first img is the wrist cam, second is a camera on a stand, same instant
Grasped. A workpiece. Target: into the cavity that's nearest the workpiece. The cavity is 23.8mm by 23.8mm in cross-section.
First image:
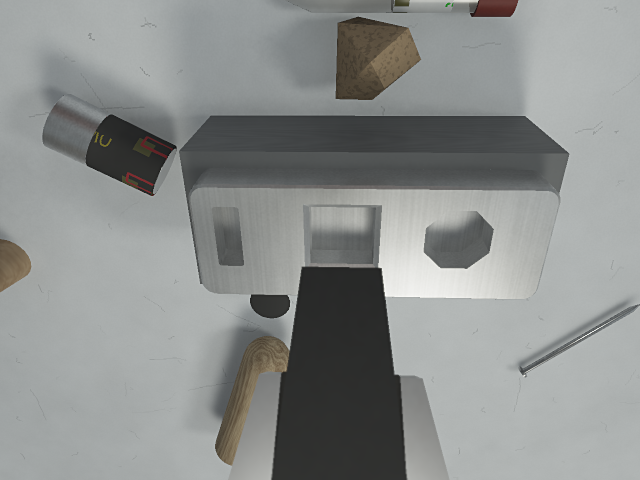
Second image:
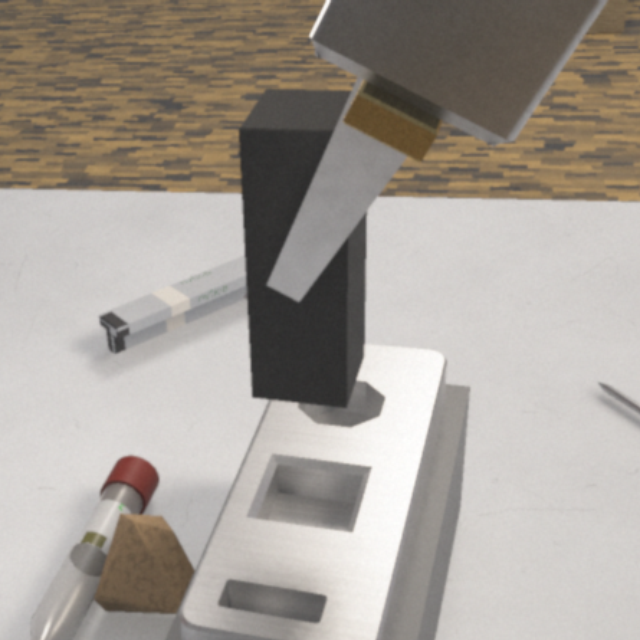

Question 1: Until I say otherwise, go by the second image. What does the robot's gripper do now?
It's lined up and straight, so guide it straight in.
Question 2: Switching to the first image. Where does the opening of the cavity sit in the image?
(341, 239)
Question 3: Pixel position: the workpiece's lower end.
(341, 298)
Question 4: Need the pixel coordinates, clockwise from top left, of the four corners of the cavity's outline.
(308, 209), (376, 210), (373, 267), (310, 265)
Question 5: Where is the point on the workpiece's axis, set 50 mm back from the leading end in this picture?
(339, 440)
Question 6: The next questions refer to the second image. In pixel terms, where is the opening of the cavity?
(310, 491)
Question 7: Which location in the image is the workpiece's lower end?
(309, 377)
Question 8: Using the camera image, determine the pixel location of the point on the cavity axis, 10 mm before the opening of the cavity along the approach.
(310, 461)
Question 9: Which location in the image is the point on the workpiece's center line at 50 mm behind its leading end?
(306, 191)
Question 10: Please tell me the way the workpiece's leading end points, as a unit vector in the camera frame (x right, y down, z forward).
[0.11, 0.81, 0.57]
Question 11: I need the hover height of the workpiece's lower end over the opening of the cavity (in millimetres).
36 mm
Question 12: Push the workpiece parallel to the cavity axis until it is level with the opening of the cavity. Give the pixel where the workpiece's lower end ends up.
(311, 491)
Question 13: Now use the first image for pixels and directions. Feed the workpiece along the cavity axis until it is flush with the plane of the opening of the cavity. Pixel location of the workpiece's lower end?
(342, 239)
